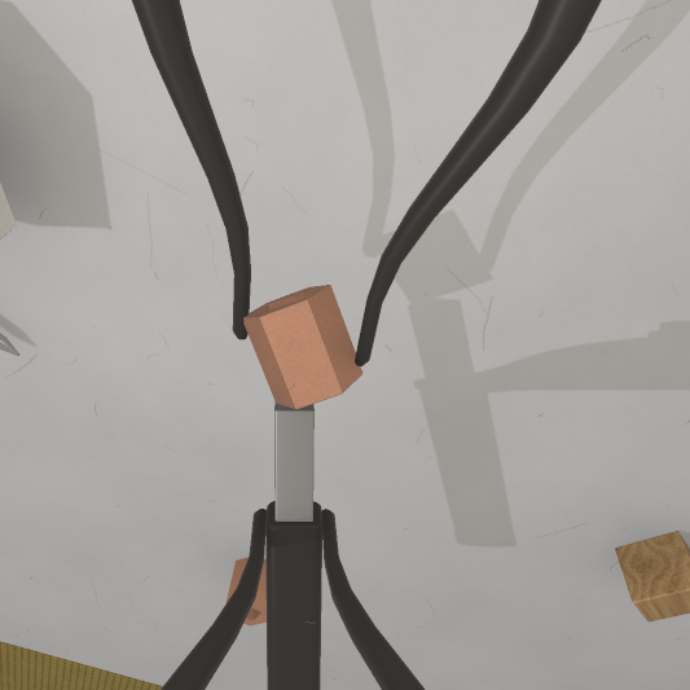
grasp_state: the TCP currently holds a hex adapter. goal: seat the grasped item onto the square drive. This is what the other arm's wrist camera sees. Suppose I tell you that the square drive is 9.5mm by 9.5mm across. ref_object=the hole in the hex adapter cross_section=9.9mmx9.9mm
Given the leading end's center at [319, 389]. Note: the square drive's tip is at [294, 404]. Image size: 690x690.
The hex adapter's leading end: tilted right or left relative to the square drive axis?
right
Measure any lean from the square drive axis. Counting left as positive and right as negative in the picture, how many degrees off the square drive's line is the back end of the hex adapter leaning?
21°
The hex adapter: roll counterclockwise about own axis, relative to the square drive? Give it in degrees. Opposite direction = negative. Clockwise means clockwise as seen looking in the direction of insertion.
-2
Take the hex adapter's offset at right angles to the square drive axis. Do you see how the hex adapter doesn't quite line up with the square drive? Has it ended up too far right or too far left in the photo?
It's ended up too far right.
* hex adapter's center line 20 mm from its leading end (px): [290, 312]
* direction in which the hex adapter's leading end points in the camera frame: [0.36, 0.91, 0.22]
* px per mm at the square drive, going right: 4.1
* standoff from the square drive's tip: 4 mm
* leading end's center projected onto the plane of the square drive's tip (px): [319, 405]
